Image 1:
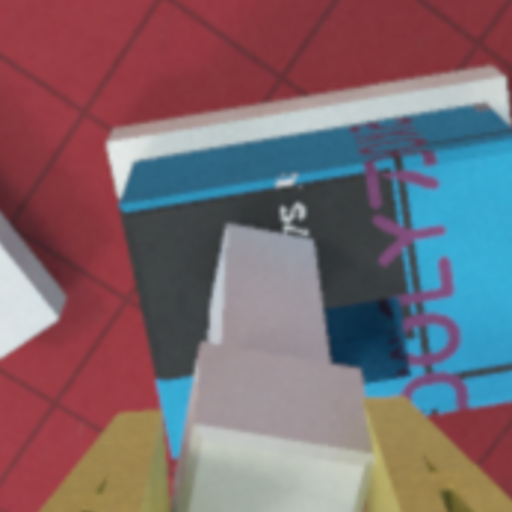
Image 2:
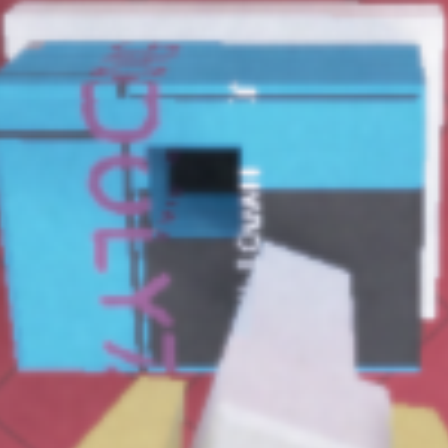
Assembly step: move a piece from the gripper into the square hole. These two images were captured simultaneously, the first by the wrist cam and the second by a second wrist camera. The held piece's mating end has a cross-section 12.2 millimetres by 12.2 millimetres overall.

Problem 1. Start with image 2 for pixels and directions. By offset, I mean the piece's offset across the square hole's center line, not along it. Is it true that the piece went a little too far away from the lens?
Yes
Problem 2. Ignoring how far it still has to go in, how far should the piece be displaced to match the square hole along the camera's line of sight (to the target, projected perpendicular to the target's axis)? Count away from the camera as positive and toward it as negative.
-10.5 mm
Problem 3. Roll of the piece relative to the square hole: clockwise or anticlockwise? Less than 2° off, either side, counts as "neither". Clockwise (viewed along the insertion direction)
clockwise
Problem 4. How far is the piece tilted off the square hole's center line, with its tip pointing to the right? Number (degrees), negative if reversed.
0
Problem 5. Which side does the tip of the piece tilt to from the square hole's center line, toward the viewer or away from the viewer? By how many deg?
3° away
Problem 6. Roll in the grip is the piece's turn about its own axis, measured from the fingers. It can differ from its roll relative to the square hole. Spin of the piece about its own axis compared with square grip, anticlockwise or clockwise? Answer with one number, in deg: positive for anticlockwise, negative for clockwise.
-14
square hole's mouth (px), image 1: [362, 343]
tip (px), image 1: [261, 272]
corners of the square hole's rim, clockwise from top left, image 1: [313, 310], [399, 296], [411, 376], [327, 390]
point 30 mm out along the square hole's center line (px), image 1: [382, 420]
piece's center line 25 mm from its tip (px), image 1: [263, 338]
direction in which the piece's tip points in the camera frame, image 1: [-0.06, -0.40, 0.92]
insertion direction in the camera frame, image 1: [-0.07, -0.34, 0.94]
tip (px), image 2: [291, 299]
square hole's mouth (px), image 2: [195, 192]
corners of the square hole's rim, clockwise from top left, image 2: [145, 144], [241, 144], [244, 238], [151, 238]
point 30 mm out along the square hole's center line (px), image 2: [171, 262]
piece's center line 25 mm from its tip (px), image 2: [287, 357]
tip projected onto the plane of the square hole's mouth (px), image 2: [291, 293]
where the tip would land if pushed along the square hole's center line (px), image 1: [261, 267]
